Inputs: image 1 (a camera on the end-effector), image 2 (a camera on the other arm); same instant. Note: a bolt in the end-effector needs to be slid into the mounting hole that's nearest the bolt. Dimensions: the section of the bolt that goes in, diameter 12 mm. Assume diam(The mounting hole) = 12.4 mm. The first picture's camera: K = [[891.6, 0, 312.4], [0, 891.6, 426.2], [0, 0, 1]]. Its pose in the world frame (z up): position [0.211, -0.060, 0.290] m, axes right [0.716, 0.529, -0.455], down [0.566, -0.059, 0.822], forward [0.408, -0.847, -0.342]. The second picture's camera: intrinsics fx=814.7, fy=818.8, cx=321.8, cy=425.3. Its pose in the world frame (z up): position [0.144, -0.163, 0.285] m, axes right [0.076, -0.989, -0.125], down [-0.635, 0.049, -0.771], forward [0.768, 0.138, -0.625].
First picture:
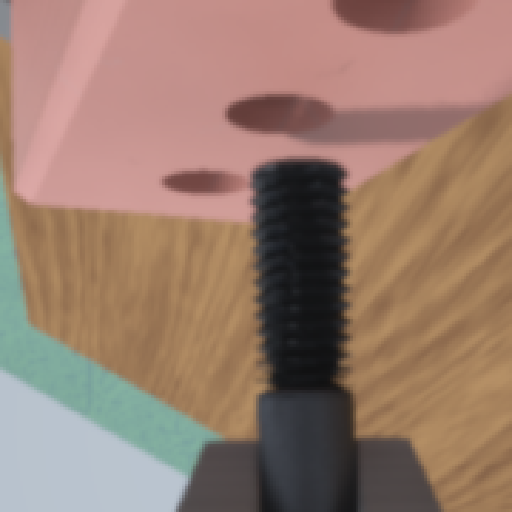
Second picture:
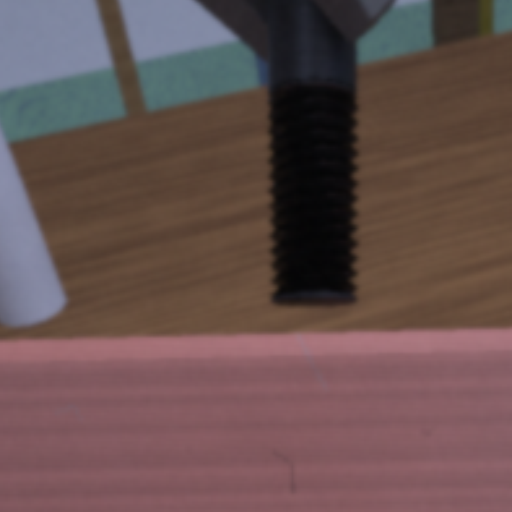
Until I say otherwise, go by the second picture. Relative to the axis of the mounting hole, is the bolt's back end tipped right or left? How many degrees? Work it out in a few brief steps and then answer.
Tip at (314,303)
30 mm back along its center line: (312,68)
If it were straight, that would be at (308,67)
The difference has a component of 4.0 px right
At about 7.75 px/mm, that's 4.0 / 7.75 = 0.5 mm
Its back end leans asin(0.5 / 30) = 1° that way, so its tip points left
So: 1 degree right
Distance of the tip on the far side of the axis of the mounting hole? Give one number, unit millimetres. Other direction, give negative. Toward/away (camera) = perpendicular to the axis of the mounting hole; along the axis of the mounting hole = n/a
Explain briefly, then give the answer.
The second picture: tip at (314,303), mounting hole at (285,340)
The first picture: tip at (299,171), mounting hole at (279,115)
Let g be the gap along the axis, d the offset away from the second picture's camera, and s the offset to the right in the second picture
s ≈ 3.9 mm
In the second picture it looks 4.7 mm out along the axis: 1.0 g - 0.03 d = 4.7
In the first picture it looks 2.1 mm across the axis (right is positive): 0.93 d - 0.36 s = 2.1
Solving: g = 4.8 mm, d = 3.8 mm
So: 3.8
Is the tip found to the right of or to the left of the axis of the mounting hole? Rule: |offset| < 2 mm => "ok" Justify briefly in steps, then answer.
Tip at (314,303), mounting hole at (285,340)
Gap along the axis ≈ 4.8 mm
Pushed straight in, it lands at (315,340)
Its miss has a component of 30.3 px right
Scale that way ≈ 7.73 px/mm
Offset = 30.3 / 7.73 = 3.9 mm
So: right
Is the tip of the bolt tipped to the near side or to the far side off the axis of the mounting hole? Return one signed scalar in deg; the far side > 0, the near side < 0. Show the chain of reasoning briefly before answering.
Tip at (314,303)
30 mm back along its center line: (312,68)
If it were straight, that would be at (308,67)
The difference has a component of 1.3 px to the far side
At about 2.82 px/mm, that's 1.3 / 2.82 = 0.5 mm
Its back end leans asin(0.5 / 30) = 1° that way, so its tip points to the near side
So: -1
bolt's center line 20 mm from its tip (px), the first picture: (303,341)
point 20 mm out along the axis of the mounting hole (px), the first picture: (283,292)
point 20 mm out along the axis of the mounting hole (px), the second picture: (280,179)
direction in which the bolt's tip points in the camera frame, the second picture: [0.01, 1.00, 0.06]
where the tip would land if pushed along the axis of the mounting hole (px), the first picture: (298,130)
